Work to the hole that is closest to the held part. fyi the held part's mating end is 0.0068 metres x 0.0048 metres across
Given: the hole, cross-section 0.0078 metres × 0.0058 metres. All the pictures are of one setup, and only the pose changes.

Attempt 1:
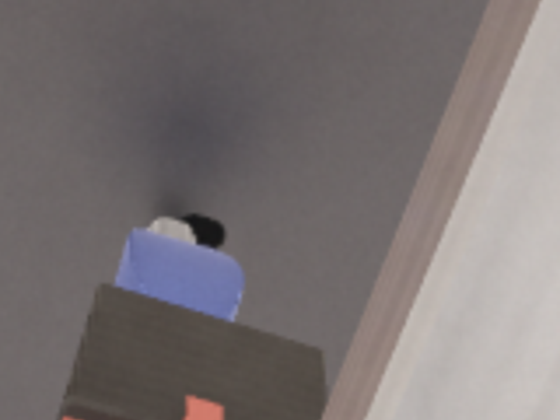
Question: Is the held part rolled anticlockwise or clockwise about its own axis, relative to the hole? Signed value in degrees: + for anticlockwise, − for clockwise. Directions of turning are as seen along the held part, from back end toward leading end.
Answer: 0
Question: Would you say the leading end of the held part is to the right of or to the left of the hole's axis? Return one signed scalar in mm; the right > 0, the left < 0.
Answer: -4.4
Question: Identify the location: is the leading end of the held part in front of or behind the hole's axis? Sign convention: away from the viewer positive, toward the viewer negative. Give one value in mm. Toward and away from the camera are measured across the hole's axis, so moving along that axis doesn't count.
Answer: -1.0
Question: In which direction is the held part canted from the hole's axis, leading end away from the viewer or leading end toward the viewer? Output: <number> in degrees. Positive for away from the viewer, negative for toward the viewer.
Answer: 8
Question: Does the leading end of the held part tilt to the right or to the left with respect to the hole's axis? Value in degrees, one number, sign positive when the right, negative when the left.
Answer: -3
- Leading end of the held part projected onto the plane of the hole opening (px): (172, 225)

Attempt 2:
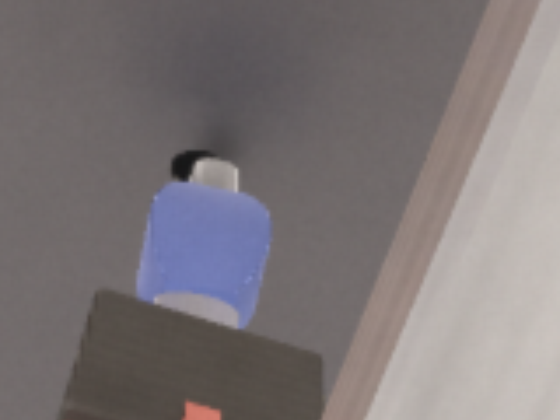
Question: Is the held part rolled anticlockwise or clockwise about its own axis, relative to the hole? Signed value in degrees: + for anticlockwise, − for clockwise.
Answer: -14
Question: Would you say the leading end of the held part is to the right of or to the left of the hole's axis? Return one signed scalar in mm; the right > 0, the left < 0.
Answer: 3.0
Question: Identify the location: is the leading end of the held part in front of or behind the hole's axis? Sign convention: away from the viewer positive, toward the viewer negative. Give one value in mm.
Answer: -1.6
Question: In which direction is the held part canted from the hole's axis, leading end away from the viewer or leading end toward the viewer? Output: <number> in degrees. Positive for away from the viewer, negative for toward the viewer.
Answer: 1
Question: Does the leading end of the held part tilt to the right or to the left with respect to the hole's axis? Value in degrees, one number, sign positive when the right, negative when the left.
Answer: 1
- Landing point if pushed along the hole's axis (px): (217, 161)

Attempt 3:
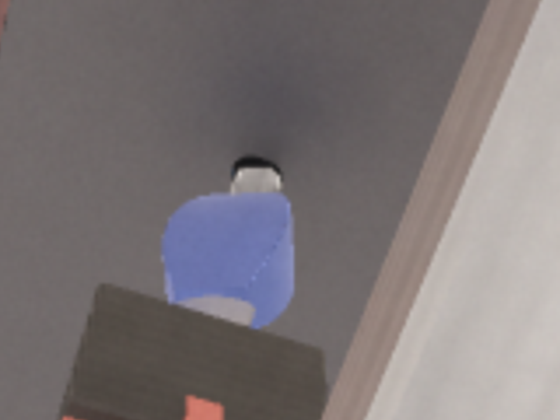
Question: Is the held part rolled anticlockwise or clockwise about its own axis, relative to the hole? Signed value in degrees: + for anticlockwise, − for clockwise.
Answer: 22
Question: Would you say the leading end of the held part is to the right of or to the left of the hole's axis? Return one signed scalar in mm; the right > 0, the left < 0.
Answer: 0.3
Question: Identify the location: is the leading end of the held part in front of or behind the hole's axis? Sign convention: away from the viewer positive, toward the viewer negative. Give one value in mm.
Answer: -0.2
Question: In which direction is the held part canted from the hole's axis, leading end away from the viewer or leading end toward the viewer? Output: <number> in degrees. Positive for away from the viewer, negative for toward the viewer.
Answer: -1
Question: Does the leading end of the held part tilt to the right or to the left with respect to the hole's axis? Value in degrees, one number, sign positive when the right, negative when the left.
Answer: 2
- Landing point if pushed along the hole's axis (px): (259, 175)
